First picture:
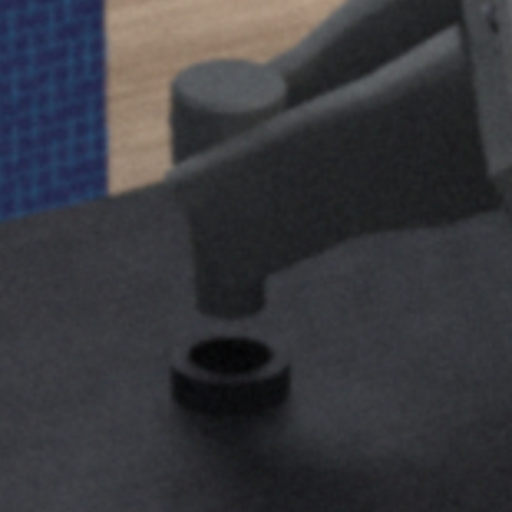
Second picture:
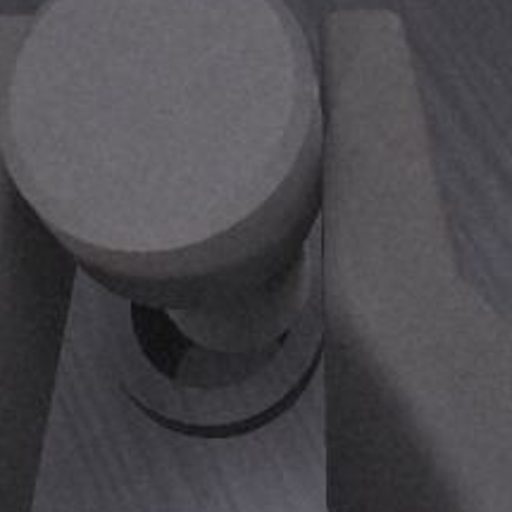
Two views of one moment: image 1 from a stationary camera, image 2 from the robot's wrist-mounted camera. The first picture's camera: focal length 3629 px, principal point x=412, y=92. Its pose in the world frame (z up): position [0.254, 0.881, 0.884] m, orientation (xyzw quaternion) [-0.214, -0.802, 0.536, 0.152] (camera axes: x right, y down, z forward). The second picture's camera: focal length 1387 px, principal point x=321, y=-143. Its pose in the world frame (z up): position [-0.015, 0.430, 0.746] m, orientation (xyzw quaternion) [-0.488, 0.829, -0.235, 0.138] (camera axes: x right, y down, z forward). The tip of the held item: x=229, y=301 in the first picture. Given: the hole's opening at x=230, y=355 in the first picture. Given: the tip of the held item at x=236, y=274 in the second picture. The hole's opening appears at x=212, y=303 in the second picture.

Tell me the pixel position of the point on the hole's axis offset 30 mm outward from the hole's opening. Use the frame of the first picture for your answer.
x=229, y=181

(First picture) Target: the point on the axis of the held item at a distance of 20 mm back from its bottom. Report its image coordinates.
x=228, y=188

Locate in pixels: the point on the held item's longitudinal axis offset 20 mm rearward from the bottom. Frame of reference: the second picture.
x=200, y=193

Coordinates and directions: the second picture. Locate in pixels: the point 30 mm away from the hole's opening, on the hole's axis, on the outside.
x=181, y=188

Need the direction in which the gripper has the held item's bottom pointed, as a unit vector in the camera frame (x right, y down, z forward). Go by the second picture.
[0.07, 0.53, 0.85]

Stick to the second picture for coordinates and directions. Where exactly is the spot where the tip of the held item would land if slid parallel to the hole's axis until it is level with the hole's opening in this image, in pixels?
x=241, y=301

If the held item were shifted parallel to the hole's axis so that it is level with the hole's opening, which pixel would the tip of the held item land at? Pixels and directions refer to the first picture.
x=229, y=348

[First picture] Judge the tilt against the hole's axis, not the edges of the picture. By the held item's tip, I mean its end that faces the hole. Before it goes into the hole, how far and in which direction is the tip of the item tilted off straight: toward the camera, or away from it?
4° away from the camera

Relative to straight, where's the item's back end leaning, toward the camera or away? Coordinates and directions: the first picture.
It's leaning toward the camera.

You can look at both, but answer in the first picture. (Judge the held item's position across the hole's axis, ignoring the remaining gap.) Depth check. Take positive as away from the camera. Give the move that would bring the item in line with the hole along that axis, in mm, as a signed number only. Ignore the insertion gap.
-2.4

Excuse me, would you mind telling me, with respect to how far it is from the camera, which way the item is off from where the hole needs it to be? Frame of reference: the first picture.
Too far from the camera

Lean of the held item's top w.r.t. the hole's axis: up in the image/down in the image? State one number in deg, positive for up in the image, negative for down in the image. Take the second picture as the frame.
0
